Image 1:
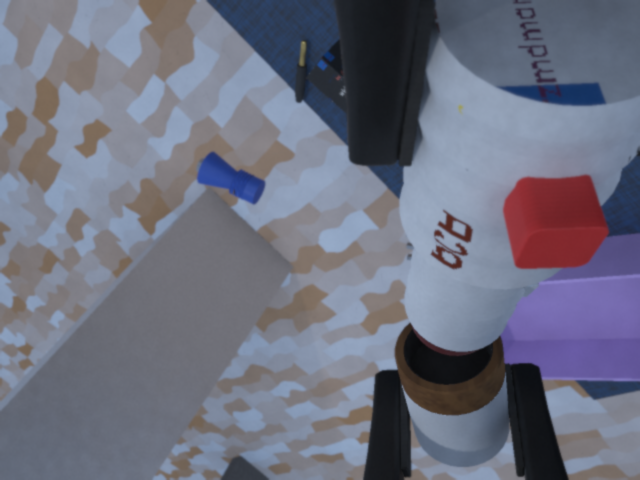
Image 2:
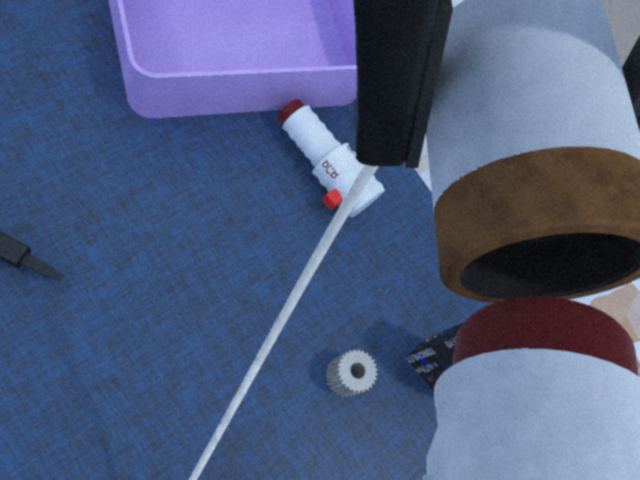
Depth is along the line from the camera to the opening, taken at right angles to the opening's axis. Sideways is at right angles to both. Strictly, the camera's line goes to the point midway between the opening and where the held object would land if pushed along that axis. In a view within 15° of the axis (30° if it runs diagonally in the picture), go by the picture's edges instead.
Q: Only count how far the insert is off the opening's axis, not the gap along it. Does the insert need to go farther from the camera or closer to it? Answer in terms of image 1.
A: Closer to the camera, by 1.6 mm.

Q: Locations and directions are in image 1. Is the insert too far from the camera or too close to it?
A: Too far from the camera, by 1.6 mm.

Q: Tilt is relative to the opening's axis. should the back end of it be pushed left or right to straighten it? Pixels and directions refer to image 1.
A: left

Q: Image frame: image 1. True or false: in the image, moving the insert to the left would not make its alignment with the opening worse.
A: True

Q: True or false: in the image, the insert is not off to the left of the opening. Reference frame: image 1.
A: True

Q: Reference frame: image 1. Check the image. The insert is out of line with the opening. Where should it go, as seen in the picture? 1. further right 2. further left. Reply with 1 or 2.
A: 2

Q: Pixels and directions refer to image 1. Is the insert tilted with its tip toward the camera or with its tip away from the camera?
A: It's tilted 17° with its tip away from the camera.
